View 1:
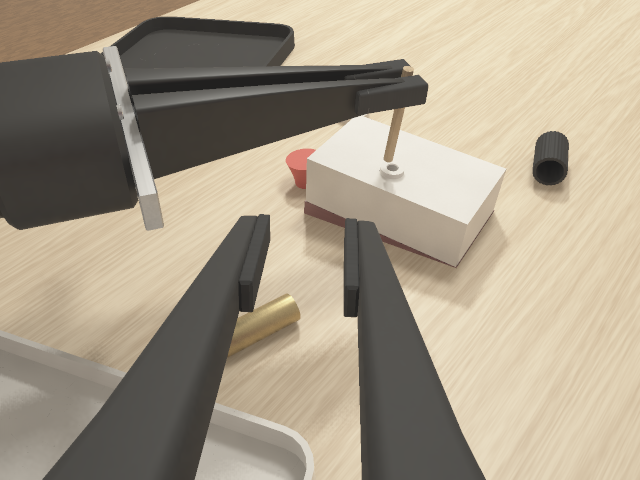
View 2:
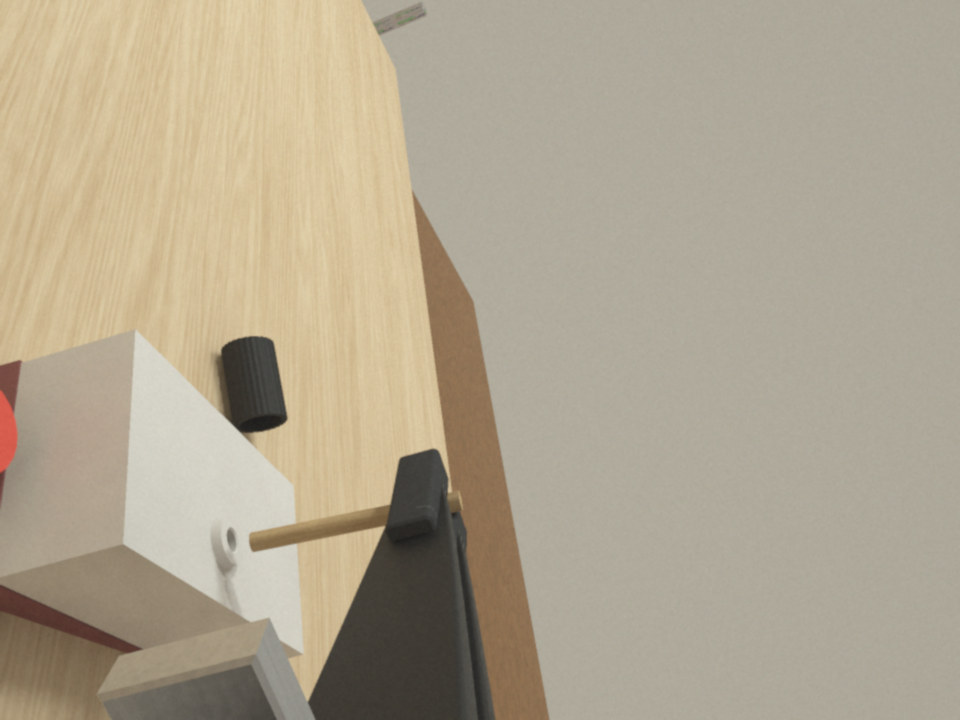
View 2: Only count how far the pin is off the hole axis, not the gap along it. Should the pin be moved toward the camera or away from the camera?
away from the camera

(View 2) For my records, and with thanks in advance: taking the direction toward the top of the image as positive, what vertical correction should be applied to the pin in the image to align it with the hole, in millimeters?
+2 mm

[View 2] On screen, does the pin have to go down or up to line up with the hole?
Up

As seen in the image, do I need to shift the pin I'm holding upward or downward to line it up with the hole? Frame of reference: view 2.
upward

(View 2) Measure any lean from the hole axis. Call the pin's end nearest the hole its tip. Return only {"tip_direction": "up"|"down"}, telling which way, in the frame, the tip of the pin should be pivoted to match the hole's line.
{"tip_direction": "down"}

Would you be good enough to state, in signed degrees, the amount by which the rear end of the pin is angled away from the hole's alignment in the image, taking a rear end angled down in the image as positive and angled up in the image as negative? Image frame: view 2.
+3°

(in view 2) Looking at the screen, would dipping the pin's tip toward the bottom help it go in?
Yes

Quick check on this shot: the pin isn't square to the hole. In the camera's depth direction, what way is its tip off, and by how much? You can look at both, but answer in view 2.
Toward the camera, 4°
